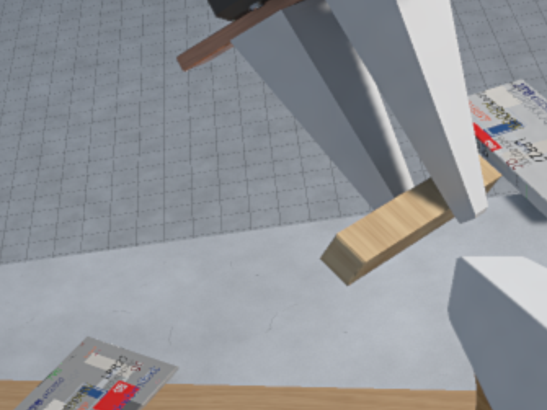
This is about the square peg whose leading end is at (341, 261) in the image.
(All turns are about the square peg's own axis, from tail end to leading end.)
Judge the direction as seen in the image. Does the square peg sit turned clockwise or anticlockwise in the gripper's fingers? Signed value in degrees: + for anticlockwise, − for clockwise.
26.2

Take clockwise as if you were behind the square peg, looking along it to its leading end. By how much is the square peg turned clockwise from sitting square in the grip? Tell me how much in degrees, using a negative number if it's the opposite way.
26.2
